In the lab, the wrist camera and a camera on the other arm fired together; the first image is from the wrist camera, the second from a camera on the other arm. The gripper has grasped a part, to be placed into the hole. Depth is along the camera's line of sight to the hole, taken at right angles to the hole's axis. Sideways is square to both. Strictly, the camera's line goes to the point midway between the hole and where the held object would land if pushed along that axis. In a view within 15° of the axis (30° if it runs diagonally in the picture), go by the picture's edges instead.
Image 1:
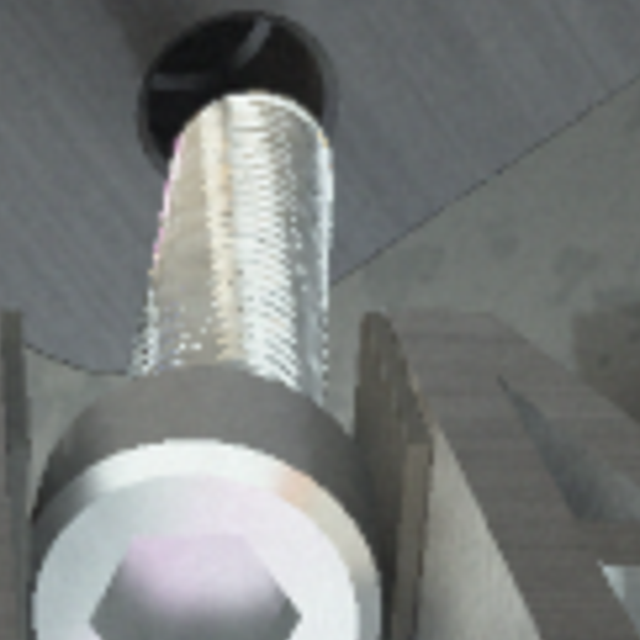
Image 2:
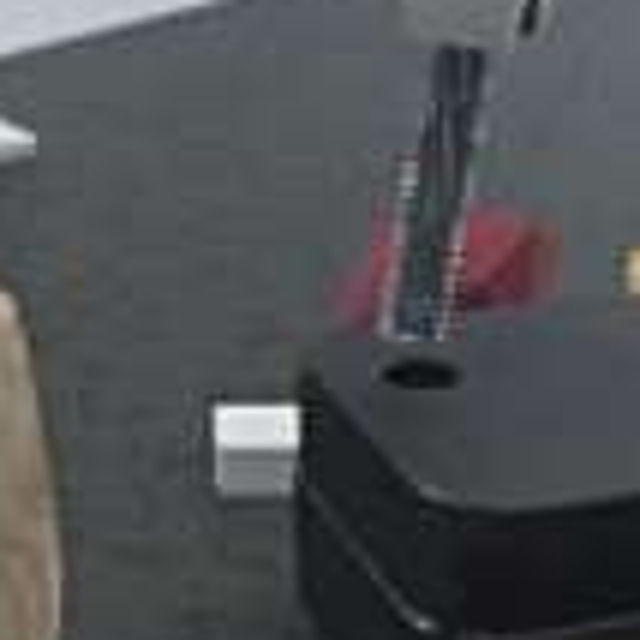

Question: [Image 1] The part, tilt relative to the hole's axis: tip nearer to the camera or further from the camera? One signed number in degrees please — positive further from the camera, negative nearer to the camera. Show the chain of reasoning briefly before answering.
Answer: Tip at [253, 166]
50 mm back along its center line: [207, 521]
If it were straight, that would be at [473, 604]
The difference has a component of 170.2 px nearer to the camera
At about 18.25 px/mm, that's 170.2 / 18.25 = 9.3 mm
Its rear end leans asin(9.3 / 50) = 11° that way, so its tip points further from the camera
=> 11

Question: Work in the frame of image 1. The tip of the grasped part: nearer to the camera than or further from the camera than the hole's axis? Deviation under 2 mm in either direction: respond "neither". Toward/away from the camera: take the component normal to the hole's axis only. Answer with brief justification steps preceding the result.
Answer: Image 1: tip at [253, 166], hole at [238, 108]
Image 2: tip at [409, 337], hole at [419, 372]
Let g be the gap along the axis, d the offset away from image 1's camera, and s the offset to the right in image 1
s ≈ -0.8 mm
In image 1 it looks 3.6 mm out along the axis: 0.43 g + 0.9 d = 3.6
In image 2 it looks 4.9 mm out along the axis: 0.92 g - 0.1 d - 0.37 s = 4.9
Solving: g = 5.2 mm, d = 1.5 mm
=> neither

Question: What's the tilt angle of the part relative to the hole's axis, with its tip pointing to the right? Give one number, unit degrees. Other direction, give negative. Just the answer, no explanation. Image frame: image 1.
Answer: 10
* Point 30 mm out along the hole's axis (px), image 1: [348, 322]
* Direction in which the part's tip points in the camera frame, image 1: [0.14, -0.40, 0.90]
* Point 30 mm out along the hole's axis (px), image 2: [430, 174]
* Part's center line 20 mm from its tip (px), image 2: [435, 202]
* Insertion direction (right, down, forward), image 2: [-0.03, 0.93, 0.37]
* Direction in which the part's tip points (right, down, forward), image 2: [-0.18, 0.97, 0.16]
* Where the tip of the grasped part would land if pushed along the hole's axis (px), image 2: [408, 370]
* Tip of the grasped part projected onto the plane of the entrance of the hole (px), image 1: [237, 134]

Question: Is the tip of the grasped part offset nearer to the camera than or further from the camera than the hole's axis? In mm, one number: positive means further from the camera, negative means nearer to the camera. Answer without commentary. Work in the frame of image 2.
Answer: 0.4
